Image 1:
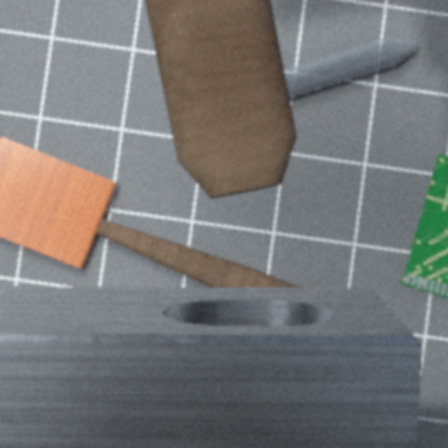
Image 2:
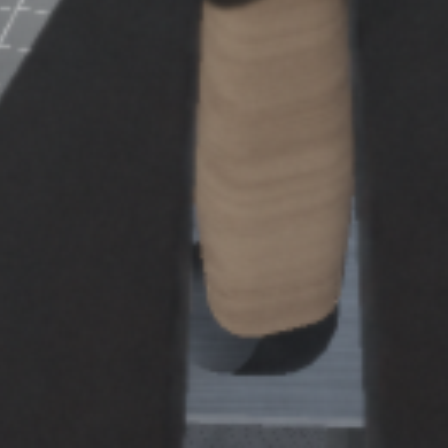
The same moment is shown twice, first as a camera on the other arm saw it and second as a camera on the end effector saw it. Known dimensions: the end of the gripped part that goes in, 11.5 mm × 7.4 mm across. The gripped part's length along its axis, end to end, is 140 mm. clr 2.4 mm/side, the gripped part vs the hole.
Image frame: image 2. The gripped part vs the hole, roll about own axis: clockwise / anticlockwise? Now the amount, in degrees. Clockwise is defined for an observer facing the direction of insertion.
anticlockwise, 13°

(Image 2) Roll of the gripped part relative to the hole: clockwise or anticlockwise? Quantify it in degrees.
anticlockwise, 13°

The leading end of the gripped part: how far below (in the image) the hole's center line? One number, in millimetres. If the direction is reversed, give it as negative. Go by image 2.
0

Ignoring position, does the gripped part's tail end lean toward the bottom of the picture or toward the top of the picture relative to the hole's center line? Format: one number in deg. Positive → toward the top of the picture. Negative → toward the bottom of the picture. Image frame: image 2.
9

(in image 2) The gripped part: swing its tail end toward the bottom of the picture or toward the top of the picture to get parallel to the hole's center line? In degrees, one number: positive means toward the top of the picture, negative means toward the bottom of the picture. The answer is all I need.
-9

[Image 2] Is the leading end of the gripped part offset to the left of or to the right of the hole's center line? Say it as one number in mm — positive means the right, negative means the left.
0

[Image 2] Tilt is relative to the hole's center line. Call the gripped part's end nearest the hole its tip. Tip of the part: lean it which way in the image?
Left

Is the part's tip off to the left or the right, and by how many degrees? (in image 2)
The right, 12°
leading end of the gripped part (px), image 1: (245, 191)
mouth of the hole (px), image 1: (247, 312)
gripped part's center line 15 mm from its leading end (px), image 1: (214, 31)
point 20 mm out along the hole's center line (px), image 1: (251, 100)
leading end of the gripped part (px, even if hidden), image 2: (274, 295)
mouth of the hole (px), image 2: (252, 303)
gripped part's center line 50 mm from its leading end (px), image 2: (275, 129)
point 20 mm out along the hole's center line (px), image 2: (300, 293)
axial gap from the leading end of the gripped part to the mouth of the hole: 12 mm
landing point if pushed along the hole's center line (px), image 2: (248, 301)
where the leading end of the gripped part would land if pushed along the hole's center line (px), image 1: (243, 312)

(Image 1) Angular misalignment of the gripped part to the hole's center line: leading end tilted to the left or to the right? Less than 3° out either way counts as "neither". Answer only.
right

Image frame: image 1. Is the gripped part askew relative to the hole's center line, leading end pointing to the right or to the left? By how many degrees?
right, 12°
